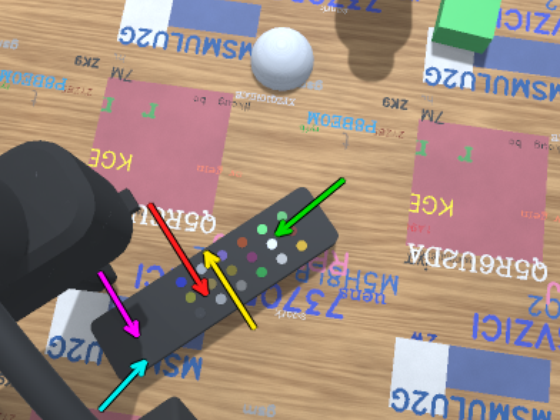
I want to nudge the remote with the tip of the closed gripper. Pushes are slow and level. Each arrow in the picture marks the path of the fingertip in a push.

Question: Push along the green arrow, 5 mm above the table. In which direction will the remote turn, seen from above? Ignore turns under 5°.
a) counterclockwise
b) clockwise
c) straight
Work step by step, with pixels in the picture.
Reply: The push goes from (342, 180) to (277, 233).
In the picture, it goes mostly left.
The center of mass is at (218, 281).
The push's line passes through the center of mass.
Pushing left, through the center of mass, slides it with almost no turn.
Answer: c
